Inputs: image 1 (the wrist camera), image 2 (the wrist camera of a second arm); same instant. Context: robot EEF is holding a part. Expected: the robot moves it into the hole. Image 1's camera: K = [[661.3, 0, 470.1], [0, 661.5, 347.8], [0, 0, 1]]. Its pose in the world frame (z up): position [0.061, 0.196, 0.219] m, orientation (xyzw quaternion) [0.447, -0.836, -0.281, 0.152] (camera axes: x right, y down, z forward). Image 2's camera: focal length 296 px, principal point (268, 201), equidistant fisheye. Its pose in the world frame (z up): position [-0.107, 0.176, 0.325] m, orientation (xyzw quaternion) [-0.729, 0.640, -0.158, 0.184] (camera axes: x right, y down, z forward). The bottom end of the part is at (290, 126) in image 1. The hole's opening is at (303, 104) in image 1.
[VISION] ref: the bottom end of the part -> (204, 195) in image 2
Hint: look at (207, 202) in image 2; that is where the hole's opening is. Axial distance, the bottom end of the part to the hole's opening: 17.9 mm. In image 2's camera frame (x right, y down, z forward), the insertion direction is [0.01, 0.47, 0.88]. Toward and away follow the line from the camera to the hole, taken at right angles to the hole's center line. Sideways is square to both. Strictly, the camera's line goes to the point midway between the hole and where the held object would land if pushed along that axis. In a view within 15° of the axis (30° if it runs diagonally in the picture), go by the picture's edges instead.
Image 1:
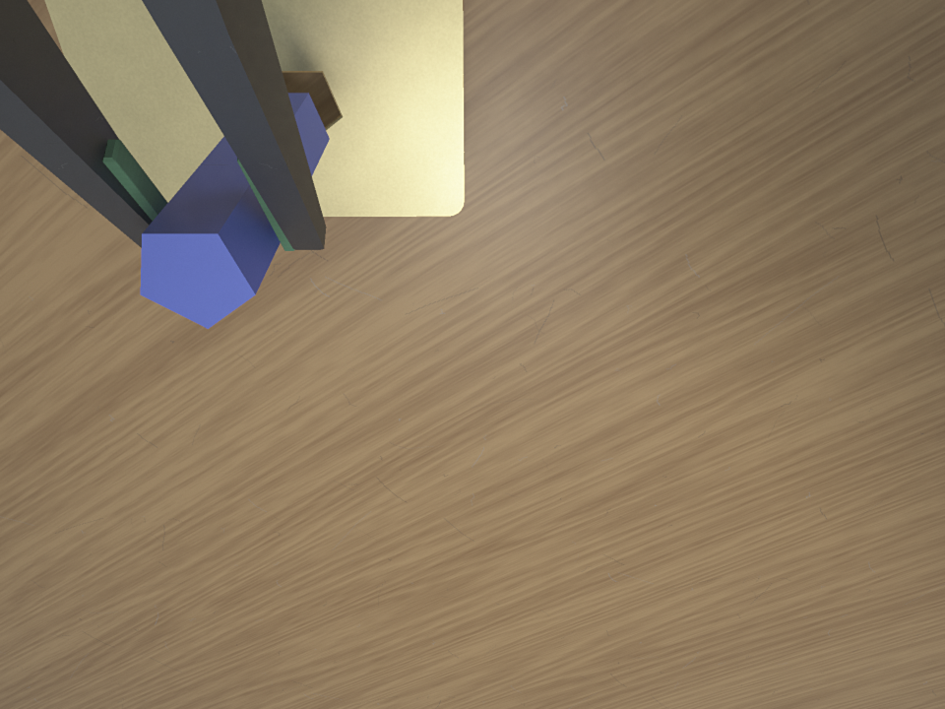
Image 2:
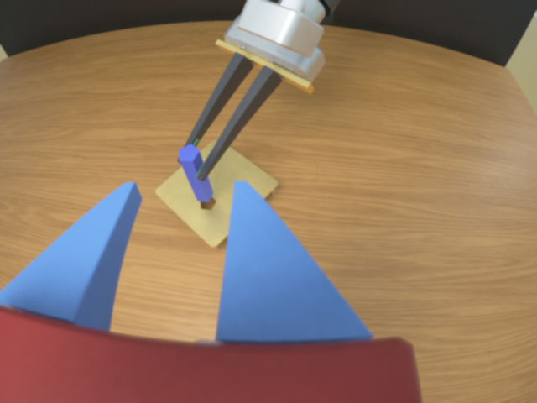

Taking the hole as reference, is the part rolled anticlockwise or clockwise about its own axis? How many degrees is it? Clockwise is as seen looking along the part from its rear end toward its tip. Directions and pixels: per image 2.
0°
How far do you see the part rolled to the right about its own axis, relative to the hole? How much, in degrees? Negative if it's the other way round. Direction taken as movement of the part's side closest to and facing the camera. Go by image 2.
0
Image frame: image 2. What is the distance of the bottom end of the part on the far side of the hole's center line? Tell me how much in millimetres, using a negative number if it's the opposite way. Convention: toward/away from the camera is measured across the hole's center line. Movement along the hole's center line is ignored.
0.0
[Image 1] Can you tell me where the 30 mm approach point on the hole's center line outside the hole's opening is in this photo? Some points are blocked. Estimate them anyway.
(279, 142)
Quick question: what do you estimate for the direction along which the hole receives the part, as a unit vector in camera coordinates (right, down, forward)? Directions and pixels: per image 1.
[0.00, -0.60, 0.80]
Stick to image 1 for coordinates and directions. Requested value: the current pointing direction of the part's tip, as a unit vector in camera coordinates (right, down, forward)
[0.00, -0.61, 0.79]
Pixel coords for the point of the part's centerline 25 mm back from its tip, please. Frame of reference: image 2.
(199, 183)
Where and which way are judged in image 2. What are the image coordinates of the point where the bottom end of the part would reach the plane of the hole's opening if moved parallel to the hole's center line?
(207, 202)
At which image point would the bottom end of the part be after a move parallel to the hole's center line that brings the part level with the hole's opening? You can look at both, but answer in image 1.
(303, 105)
